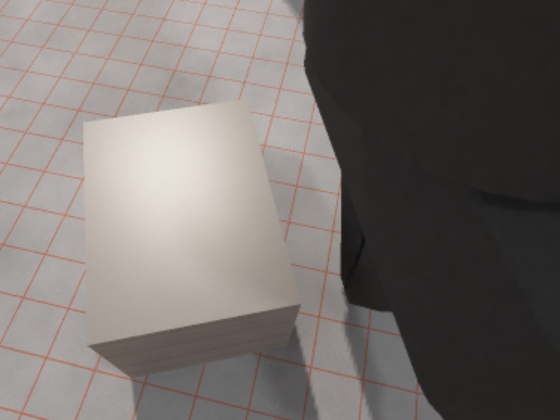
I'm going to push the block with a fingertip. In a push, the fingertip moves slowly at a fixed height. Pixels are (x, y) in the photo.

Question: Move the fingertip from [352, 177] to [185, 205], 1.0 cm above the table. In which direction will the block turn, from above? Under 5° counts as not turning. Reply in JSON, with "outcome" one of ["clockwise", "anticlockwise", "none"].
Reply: {"outcome": "anticlockwise"}
